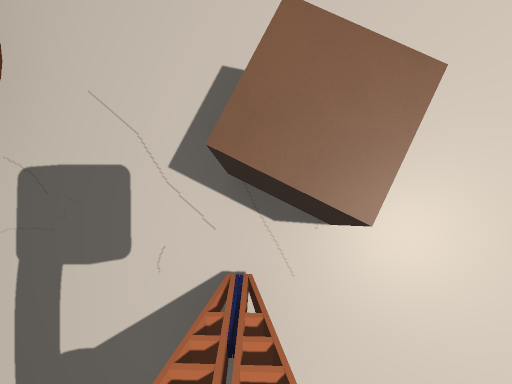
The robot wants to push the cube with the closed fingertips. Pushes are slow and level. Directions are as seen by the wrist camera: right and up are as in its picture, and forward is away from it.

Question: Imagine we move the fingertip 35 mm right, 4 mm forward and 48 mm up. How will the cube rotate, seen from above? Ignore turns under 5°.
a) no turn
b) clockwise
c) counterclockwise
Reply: c
